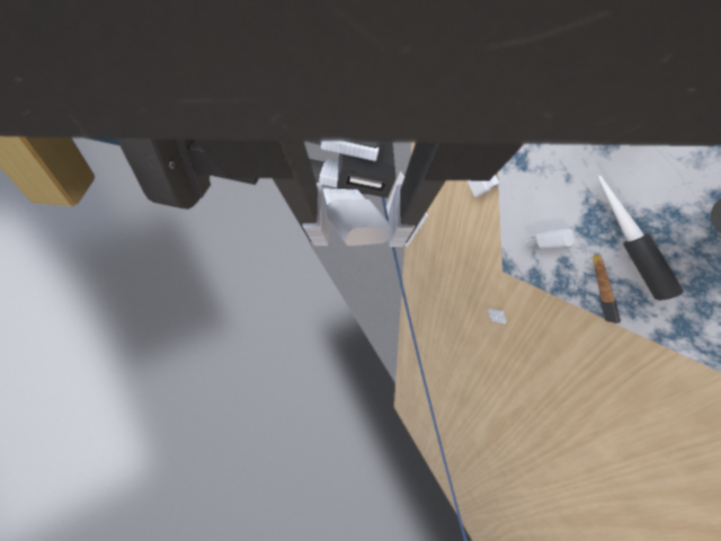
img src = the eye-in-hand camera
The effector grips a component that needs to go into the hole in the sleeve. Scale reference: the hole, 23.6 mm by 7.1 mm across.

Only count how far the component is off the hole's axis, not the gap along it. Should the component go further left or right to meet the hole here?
right
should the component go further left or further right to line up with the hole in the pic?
further right
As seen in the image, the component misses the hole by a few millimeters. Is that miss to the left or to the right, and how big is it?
To the left, 15.3 mm
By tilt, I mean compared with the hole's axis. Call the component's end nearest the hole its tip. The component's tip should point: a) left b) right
b
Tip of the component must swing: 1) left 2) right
2
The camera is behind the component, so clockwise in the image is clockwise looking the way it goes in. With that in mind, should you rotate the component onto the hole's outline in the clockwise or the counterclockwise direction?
Rotate it in the counterclockwise direction.
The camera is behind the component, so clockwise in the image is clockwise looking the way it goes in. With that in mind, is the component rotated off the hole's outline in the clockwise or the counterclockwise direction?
It's rotated off in the clockwise direction.
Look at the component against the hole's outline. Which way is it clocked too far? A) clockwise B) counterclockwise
A
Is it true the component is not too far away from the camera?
Yes
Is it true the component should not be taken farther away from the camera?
No
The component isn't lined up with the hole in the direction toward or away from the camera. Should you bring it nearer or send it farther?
Farther
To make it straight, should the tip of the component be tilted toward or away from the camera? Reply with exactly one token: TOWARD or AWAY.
TOWARD
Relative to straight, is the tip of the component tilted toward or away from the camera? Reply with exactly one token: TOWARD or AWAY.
AWAY
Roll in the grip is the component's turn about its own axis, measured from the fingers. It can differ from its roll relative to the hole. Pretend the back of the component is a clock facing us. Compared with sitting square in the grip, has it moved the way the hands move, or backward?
It has moved the way the hands move, 21.2°.
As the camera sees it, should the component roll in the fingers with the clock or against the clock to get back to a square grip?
against the clock
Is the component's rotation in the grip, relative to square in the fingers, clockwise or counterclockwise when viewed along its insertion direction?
Clockwise
